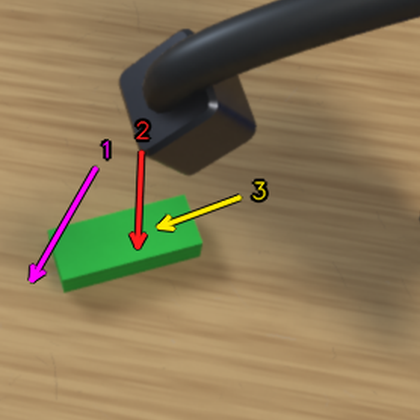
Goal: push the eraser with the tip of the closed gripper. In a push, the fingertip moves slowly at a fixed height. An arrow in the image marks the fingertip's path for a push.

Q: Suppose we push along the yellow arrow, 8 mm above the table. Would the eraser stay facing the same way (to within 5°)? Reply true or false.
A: true
